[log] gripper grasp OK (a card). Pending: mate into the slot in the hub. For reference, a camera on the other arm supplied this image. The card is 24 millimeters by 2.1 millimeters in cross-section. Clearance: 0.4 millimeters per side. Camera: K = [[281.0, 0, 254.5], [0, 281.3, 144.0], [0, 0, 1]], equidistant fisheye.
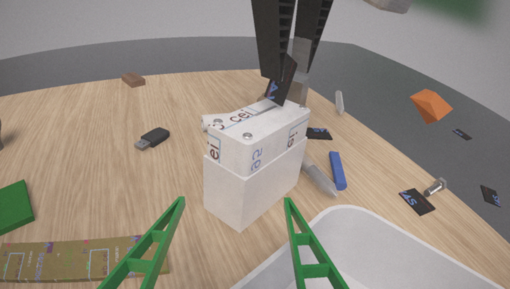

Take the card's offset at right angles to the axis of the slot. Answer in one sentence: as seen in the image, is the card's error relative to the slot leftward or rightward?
Its error is rightward.
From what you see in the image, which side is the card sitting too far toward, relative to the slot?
The right
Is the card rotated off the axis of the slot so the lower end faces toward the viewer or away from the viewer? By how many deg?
toward, 28°
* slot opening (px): x=266, y=110
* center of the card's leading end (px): x=273, y=101
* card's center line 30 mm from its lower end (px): x=289, y=59
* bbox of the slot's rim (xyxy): [252, 105, 278, 116]
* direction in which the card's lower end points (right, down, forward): [-0.34, 0.94, 0.05]
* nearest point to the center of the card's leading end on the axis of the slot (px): x=267, y=98
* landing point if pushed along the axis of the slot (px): x=272, y=113
